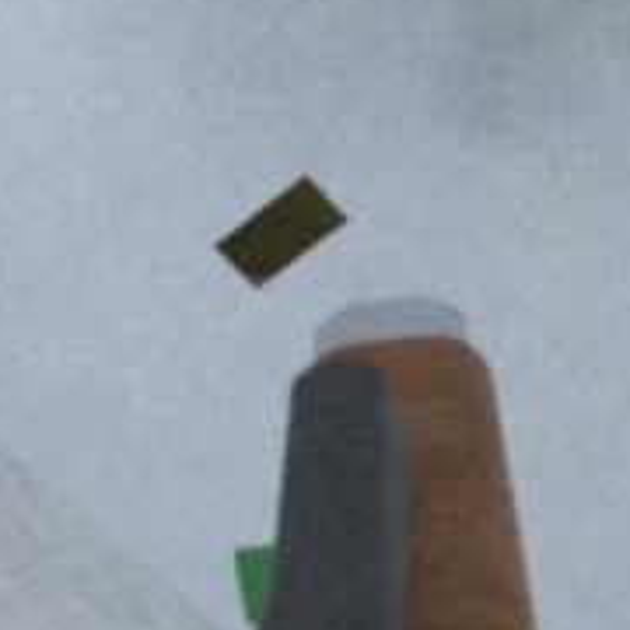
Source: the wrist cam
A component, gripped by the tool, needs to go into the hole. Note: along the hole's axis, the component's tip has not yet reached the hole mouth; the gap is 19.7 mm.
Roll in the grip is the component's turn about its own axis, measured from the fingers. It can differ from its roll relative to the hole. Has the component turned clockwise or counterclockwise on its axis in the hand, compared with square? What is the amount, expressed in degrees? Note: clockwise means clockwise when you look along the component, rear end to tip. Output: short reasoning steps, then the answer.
Across its tip, its midline runs from (352, 319) to (426, 311)
Square in the fingers, that would run from (353, 325) to (425, 306)
So it's rolled about 10° clockwise
Final answer: 10 degrees clockwise
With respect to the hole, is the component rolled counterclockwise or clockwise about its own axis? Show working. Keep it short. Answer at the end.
Across its tip, its midline runs from (352, 319) to (426, 311)
Matched to the hole, that would run from (361, 336) to (418, 294)
So it's rolled about 34° clockwise
Final answer: Clockwise
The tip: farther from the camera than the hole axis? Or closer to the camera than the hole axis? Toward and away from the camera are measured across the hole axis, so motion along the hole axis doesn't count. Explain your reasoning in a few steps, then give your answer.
Tip at (389, 315), hole at (280, 233)
Gap along the axis ≈ 19.7 mm
Pushed straight in, it lands at (388, 177)
Its miss has a component of 62.5 px closer to the camera
Scale that way ≈ 12.06 px/mm
Offset = 62.5 / 12.06 = 5.2 mm
Final answer: Closer
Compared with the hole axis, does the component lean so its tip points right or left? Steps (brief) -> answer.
Tip at (389, 315)
20 mm back along its center line: (404, 506)
If it were straight, that would be at (390, 508)
The difference has a component of 14.2 px right
At about 18.61 px/mm, that's 14.2 / 18.61 = 0.8 mm
Its rear end leans asin(0.8 / 20) = 2° that way, so its tip points left
Final answer: Left
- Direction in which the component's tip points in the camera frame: [-0.03, -0.59, 0.81]
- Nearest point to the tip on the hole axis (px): (264, 376)
